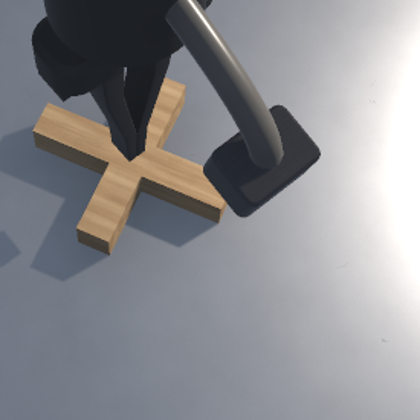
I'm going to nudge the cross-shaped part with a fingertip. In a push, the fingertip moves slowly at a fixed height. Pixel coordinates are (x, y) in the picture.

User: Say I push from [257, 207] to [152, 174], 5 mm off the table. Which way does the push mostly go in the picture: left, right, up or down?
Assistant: left

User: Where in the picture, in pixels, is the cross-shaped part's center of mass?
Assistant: [132, 162]

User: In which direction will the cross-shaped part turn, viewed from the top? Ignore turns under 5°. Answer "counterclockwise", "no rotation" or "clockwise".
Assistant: no rotation
